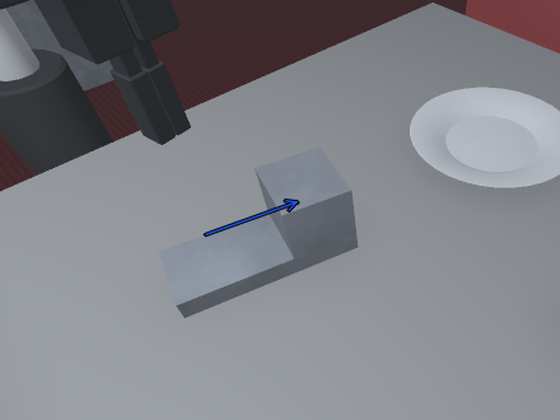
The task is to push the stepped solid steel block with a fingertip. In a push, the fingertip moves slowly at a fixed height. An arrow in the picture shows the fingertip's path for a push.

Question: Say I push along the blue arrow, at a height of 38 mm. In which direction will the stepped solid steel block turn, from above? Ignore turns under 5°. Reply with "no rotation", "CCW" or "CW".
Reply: no rotation

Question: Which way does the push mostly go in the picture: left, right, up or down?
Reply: right
